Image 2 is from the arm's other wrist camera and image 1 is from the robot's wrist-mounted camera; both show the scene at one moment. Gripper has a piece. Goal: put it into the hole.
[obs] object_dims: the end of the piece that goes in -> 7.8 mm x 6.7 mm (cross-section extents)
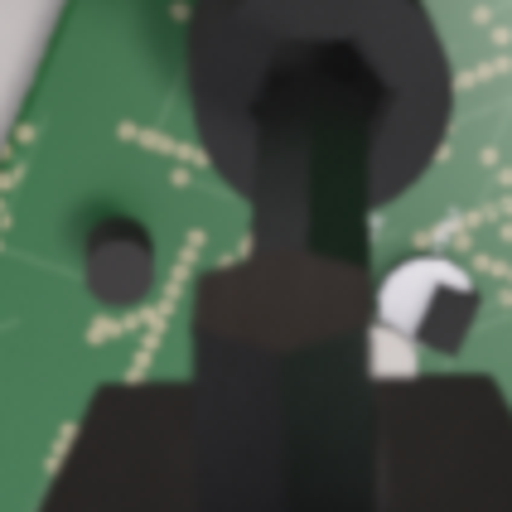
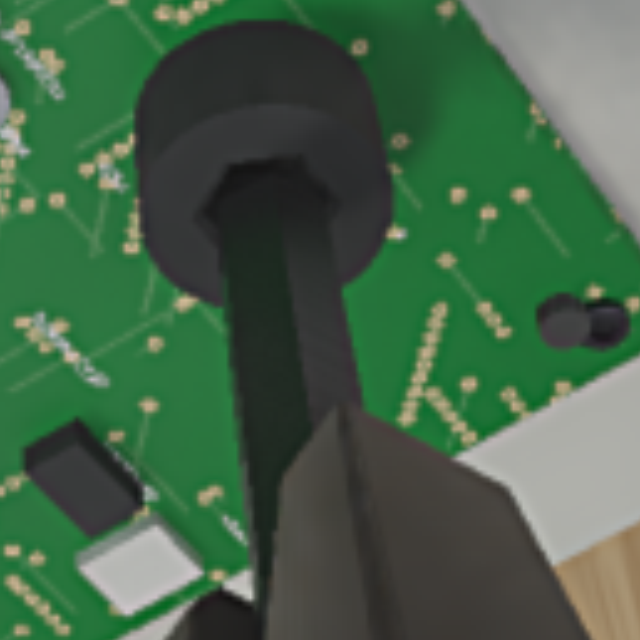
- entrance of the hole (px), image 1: (323, 99)
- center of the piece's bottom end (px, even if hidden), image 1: (314, 123)
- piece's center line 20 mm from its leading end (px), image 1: (310, 283)
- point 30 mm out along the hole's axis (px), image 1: (382, 302)
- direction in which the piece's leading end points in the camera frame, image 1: [0.03, -0.29, 0.96]
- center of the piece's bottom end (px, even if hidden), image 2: (270, 223)
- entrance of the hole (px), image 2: (267, 211)
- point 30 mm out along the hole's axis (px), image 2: (313, 548)
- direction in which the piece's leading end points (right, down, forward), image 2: [-0.08, -0.36, 0.93]
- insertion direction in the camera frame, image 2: [-0.09, -0.49, 0.87]
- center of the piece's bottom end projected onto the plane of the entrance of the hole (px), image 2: (266, 199)
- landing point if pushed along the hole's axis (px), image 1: (310, 108)

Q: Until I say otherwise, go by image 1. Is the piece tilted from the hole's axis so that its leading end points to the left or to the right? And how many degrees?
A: 7° right

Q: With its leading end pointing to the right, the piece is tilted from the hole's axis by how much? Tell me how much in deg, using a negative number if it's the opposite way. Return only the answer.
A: 7

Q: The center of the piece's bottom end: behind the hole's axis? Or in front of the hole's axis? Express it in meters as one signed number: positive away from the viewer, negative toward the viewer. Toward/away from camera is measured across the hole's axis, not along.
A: 0.000

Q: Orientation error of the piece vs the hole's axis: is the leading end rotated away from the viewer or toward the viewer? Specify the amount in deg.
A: 3° toward
